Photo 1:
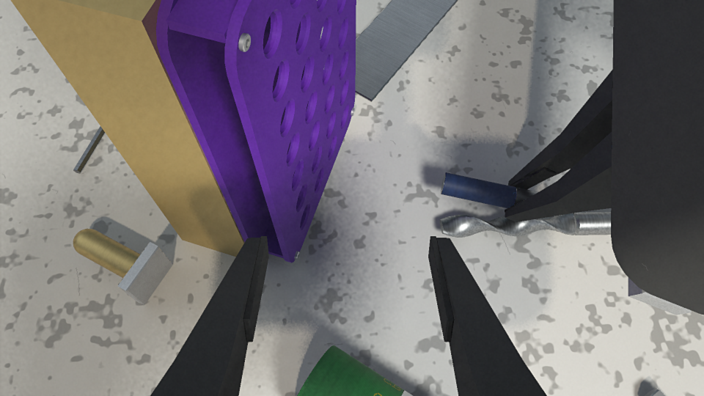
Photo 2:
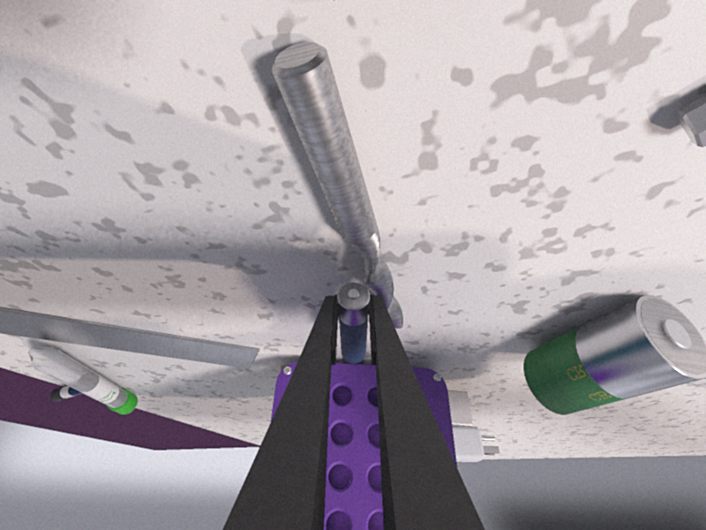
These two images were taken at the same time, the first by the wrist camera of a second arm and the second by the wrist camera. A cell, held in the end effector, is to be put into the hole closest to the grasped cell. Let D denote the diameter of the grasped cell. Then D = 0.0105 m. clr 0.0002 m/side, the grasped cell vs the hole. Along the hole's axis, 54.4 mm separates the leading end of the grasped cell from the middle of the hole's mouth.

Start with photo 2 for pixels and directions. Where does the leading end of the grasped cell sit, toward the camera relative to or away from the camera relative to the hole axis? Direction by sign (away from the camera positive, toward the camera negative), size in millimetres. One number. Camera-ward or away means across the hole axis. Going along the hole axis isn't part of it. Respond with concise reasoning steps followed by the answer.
Photo 2: tip at (353, 351), hole at (342, 394)
Photo 1: tip at (442, 183), hole at (332, 147)
Let g be the gap along the axis, d the offset away from photo 2's camera, and s the offset to the right in photo 2
s ≈ 0.1 mm
In photo 2 it looks 17.4 mm out along the axis: 0.26 g + 0.97 d = 17.4
In photo 1 it looks 53.8 mm out along the axis: 0.98 g + 0.14 d - 0.13 s = 53.8
Solving: g = 54.4 mm, d = 3.3 mm
So: +3.3
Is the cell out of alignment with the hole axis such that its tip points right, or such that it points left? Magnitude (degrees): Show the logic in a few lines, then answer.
Tip at (353, 351)
30 mm back along its center line: (353, 316)
If it were straight, that would be at (361, 320)
The difference has a component of 8.8 px left
At about 2.86 px/mm, that's 8.8 / 2.86 = 3.1 mm
Its back end leans asin(3.1 / 30) = 6° that way, so its tip points right
So: right, 6°
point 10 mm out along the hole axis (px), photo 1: (352, 153)
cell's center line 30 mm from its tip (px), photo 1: (506, 196)
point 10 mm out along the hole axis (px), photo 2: (343, 389)
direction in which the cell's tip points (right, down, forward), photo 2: [0.00, 0.60, 0.80]
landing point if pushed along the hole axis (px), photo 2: (344, 388)
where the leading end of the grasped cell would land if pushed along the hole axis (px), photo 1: (332, 152)
